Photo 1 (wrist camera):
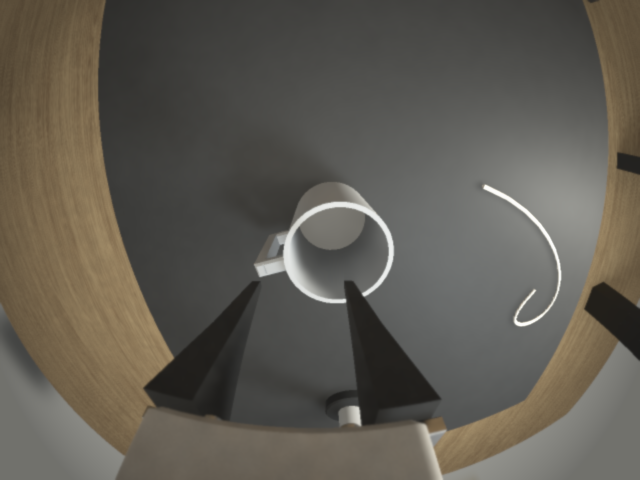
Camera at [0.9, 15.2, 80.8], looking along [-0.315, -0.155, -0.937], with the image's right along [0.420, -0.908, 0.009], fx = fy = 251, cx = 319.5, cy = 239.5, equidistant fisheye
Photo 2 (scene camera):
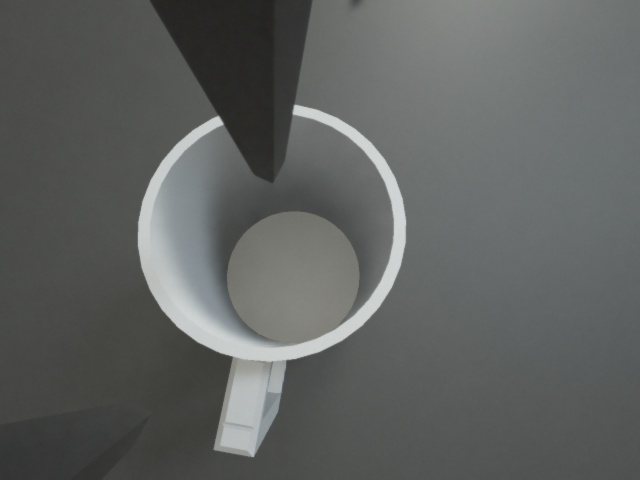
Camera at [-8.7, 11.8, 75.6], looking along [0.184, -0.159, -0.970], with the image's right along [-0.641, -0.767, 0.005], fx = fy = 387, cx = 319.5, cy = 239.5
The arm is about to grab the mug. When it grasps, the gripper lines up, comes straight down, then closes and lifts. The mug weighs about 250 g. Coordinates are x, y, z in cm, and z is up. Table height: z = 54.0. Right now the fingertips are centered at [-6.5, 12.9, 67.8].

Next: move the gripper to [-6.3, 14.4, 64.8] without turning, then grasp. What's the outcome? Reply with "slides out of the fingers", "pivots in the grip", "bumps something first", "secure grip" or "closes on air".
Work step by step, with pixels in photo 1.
Open fingertips: [250, 252] and [321, 251]
Their height above the table: 10.8 cm
Way in: clear.
Between the pads: nothing. They close 0.4 cm short of it.
Answer: closes on air
